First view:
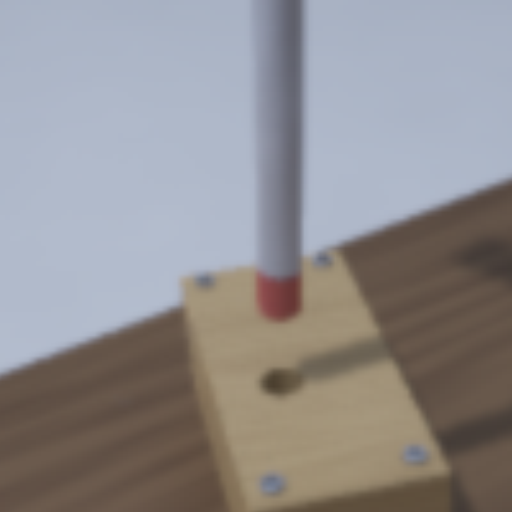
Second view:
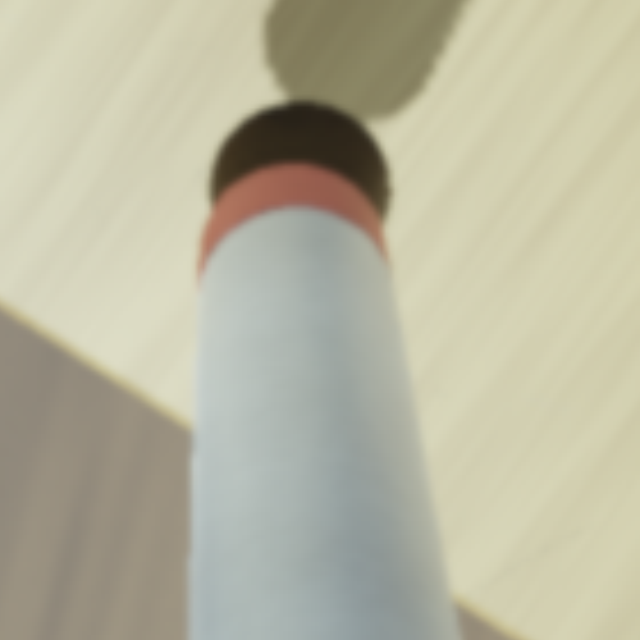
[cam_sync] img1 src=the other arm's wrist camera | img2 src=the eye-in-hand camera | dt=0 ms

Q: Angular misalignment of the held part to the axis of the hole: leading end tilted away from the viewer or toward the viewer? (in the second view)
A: Away

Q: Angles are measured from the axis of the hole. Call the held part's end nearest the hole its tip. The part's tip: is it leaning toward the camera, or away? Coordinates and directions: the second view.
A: away

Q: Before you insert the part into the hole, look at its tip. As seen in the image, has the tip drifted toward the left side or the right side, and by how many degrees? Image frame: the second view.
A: The left side, 1.8 degrees

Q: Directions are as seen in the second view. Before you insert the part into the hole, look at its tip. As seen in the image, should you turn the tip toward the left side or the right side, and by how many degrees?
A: The right side, 1.8 degrees

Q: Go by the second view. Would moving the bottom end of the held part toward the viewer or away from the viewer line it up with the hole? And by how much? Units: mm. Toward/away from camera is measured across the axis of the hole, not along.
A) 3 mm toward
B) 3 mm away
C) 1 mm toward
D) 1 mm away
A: D

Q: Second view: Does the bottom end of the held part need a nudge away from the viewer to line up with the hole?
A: Yes
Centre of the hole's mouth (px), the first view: [281, 381]
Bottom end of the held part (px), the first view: [280, 312]
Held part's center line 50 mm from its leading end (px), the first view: [278, 69]
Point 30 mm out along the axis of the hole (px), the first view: [270, 258]
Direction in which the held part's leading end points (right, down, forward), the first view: [-0.04, 0.76, 0.64]
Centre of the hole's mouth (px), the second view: [300, 189]
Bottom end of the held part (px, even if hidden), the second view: [292, 253]
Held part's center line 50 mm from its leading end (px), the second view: [317, 561]
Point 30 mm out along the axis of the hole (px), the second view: [290, 364]
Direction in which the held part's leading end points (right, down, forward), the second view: [-0.06, -0.13, 0.99]
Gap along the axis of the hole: 17 mm
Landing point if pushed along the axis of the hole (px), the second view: [297, 164]
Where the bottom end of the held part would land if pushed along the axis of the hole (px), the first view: [285, 378]

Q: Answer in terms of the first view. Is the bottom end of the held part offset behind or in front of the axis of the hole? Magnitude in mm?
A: Behind, 1 mm
